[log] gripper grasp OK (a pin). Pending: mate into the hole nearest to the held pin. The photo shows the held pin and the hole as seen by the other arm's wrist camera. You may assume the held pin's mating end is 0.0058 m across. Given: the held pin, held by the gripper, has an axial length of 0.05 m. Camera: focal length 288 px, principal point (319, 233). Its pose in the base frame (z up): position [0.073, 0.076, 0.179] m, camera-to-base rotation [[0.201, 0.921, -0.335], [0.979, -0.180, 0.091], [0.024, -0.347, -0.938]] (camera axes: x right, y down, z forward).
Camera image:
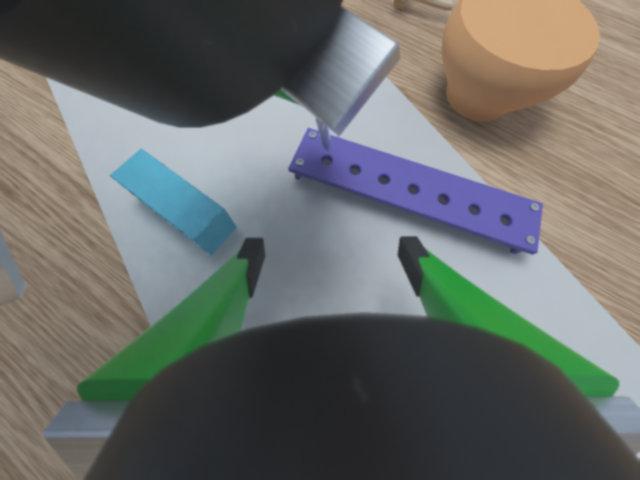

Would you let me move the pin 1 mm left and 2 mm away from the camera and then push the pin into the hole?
Not yet. That move goes the wrong way. Swing the pin's upper end 11° right, pivoting on its tip. Shift the pin 1 mm left and 2 mm towards the camera. Then slide it straight in.
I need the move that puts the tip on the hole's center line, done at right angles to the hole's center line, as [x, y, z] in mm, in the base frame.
[1.9, -1.2, 0.0]
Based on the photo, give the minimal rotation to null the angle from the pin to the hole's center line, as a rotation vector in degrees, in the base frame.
[-11, 3, 0]
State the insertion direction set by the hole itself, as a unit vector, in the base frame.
[0.00, 0.00, -1.00]
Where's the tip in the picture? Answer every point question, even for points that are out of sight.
(328, 151)
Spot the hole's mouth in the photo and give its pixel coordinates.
(326, 159)
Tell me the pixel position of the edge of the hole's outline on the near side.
(326, 164)
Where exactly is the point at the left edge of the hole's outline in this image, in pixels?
(321, 159)
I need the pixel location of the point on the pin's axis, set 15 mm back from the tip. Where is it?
(324, 134)
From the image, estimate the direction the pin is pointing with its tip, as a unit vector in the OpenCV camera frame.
[0.17, 0.36, 0.92]
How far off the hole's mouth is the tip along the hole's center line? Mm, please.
5 mm
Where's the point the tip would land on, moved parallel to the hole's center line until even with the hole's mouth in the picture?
(328, 156)
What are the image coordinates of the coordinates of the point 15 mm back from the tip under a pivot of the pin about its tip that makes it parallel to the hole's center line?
(330, 134)
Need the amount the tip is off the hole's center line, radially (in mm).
2 mm
